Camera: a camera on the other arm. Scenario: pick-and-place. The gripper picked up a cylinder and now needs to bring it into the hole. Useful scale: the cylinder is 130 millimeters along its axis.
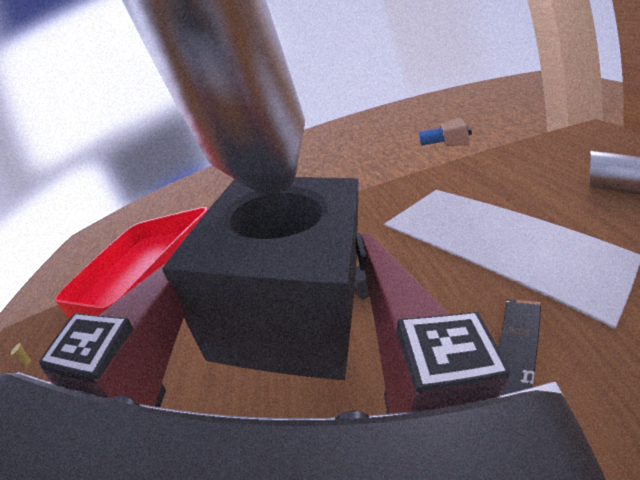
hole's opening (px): (275, 208)

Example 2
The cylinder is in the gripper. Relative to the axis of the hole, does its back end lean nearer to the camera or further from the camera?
nearer
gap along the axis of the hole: 8.6 mm

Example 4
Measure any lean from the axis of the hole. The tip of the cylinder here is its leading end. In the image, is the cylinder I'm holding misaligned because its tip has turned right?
Yes

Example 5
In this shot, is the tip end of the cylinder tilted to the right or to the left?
It's tilted to the right.
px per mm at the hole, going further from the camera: 1.5

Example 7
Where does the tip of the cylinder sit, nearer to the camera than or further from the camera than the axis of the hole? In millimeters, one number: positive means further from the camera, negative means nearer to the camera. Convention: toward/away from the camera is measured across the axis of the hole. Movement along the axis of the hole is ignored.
+3.1

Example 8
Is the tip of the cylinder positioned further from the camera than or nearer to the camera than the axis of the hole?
further
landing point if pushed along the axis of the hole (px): (277, 204)
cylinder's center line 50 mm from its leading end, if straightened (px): (258, 13)
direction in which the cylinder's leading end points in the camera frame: [0.23, 0.60, 0.77]
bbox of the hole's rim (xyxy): [228, 188, 321, 235]
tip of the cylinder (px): (274, 179)
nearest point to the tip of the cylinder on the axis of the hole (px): (271, 184)
